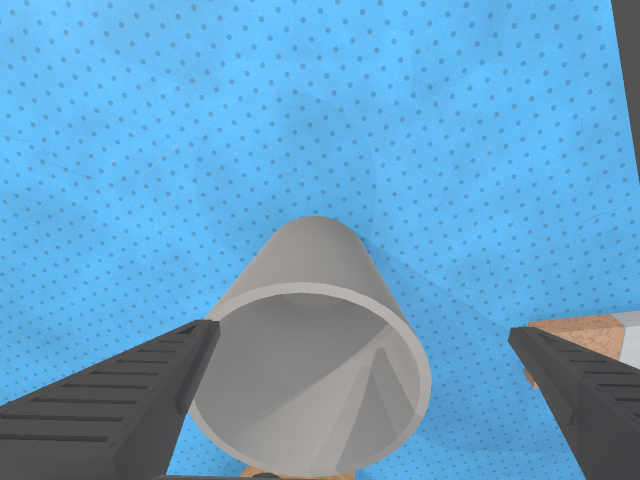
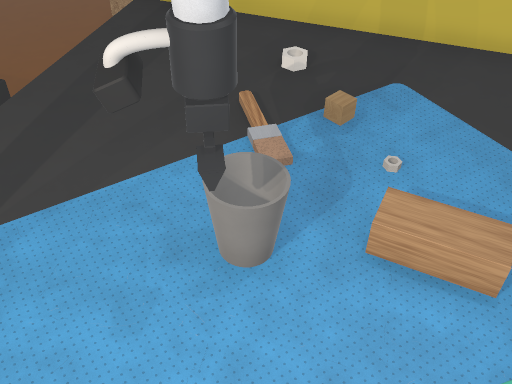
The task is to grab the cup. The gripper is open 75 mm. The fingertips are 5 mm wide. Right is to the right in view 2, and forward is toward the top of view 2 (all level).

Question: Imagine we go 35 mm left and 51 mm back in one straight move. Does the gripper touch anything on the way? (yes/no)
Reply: no
